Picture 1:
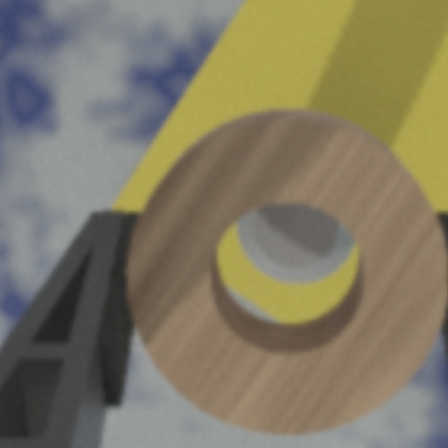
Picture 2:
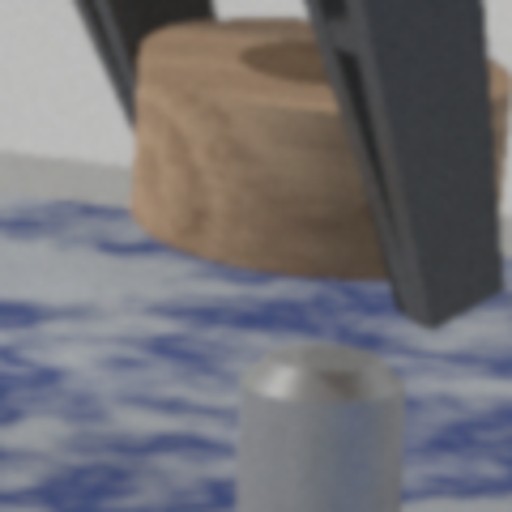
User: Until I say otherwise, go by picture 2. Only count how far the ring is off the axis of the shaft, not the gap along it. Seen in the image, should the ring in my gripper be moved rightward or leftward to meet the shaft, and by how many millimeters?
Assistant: Rightward, 1.0 mm
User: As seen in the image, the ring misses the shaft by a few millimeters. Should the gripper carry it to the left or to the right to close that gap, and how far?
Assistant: To the right, 1.0 mm
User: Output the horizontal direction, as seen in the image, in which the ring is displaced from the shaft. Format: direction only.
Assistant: left
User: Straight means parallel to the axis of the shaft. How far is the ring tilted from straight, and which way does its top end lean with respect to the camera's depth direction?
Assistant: 4 degrees, top end toward the camera
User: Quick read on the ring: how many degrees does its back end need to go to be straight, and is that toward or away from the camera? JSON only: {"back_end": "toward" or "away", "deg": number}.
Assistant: {"back_end": "away", "deg": 4}
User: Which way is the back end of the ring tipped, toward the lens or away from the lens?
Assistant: Toward the lens
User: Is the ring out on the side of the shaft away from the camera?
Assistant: No
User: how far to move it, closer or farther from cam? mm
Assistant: farther, 0.9 mm
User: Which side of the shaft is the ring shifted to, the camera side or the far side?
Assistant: The camera side, 0.9 mm.
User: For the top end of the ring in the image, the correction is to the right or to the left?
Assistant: left
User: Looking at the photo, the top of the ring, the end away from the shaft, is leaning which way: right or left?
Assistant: right
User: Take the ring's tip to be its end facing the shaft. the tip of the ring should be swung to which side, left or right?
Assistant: right
